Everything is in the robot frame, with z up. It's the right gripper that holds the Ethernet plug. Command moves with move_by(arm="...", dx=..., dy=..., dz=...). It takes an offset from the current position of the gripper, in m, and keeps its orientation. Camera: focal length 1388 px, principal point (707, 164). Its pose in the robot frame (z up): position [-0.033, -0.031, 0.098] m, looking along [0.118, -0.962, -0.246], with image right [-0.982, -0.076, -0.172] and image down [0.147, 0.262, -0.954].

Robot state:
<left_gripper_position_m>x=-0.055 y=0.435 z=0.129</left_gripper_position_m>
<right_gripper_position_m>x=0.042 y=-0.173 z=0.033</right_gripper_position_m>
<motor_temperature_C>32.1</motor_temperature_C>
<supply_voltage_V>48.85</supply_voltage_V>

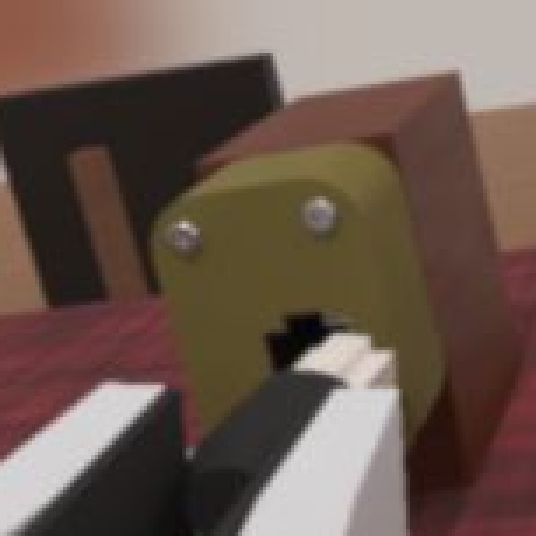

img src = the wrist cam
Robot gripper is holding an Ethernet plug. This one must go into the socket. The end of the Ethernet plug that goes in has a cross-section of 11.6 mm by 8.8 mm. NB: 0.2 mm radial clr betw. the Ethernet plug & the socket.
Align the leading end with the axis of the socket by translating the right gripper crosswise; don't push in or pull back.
move_by(arm="right", dx=0.007, dy=0.000, dz=0.002)

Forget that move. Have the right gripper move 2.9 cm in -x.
move_by(arm="right", dx=-0.029, dy=0.000, dz=0.000)
